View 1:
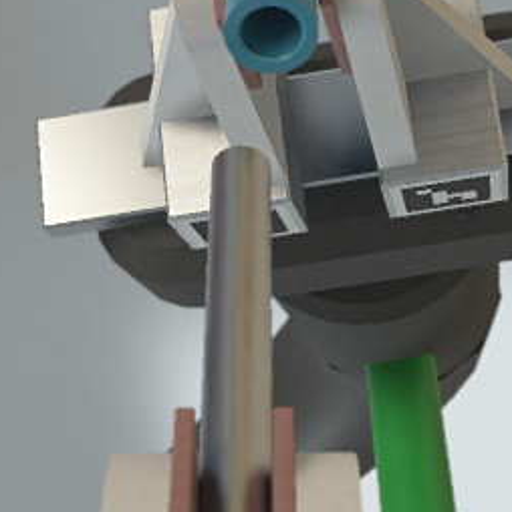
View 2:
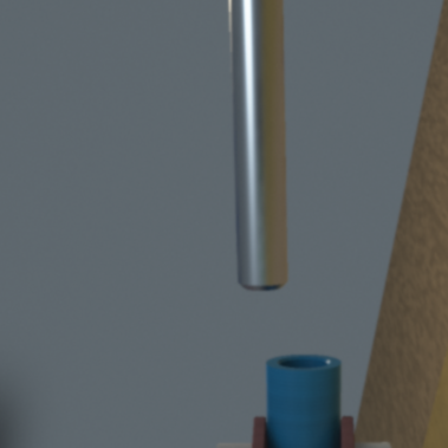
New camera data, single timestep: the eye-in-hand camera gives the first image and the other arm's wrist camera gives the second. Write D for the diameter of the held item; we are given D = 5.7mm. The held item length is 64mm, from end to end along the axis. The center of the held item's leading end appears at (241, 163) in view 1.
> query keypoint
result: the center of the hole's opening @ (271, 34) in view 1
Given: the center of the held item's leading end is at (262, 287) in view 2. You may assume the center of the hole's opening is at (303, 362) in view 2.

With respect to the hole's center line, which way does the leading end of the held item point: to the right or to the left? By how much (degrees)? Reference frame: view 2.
right, 0.6°
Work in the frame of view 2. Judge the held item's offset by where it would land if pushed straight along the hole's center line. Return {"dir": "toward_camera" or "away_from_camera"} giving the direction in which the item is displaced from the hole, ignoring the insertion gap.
{"dir": "toward_camera"}
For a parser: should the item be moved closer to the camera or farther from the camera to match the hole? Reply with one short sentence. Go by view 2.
It should be moved farther from the camera.
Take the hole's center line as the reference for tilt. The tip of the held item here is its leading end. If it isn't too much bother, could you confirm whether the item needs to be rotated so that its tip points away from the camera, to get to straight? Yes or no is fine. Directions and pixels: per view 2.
No
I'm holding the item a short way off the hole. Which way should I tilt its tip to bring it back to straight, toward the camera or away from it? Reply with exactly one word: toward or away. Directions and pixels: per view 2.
toward
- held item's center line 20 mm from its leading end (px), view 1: (238, 315)
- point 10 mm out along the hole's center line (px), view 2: (303, 282)
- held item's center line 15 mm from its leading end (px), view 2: (259, 153)
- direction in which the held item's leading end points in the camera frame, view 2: [0.00, 0.98, 0.20]
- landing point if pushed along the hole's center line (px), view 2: (263, 376)
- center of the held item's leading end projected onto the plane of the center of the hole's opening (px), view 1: (242, 101)
